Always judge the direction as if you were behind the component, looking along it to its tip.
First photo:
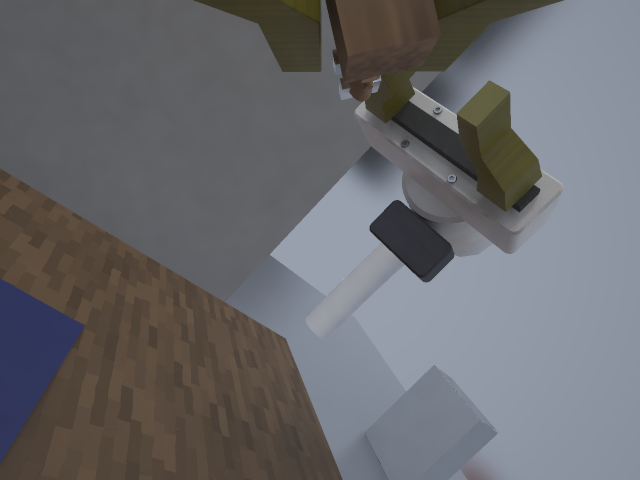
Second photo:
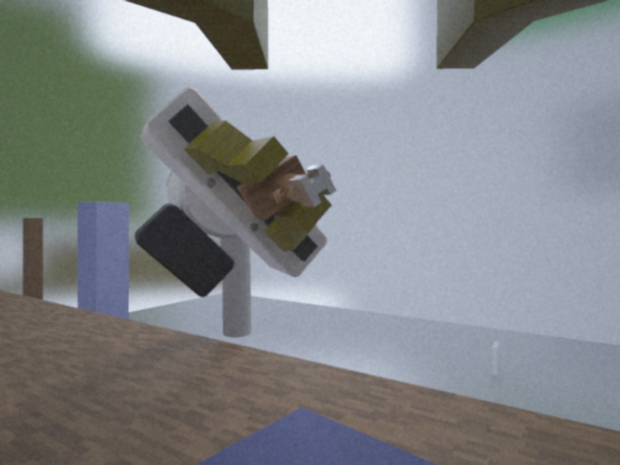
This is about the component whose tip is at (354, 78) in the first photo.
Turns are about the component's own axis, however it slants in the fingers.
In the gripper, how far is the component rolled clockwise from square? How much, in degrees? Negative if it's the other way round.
-13
